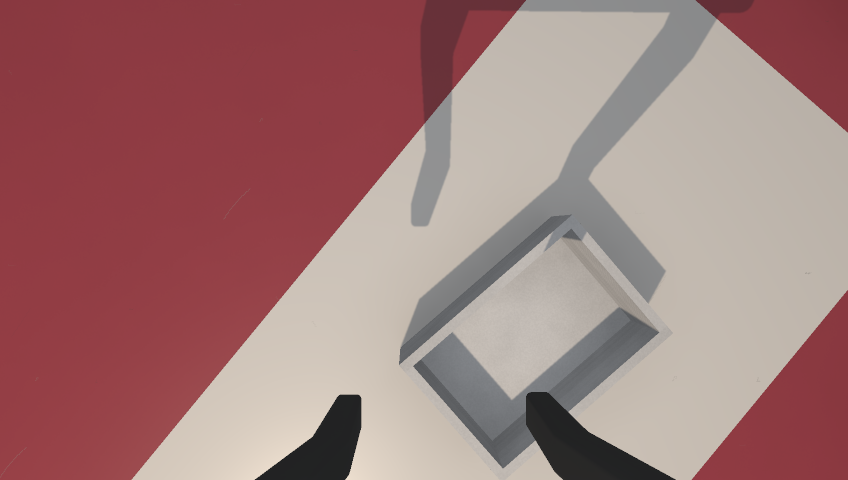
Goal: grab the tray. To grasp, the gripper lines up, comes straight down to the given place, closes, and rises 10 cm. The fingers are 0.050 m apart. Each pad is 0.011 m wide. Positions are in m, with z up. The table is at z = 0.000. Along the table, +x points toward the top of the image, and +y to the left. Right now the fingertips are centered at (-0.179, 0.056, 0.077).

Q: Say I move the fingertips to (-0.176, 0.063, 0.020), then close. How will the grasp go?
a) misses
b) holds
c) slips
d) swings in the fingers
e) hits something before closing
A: b

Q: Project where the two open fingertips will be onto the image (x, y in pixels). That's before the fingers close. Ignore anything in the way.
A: (359, 355) and (478, 354)

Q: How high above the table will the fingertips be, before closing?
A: 0.020 m

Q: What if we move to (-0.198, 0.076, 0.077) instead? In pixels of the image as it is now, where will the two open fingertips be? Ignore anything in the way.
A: (296, 476) and (461, 473)

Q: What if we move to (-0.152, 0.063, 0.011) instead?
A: (360, 295) and (474, 294)
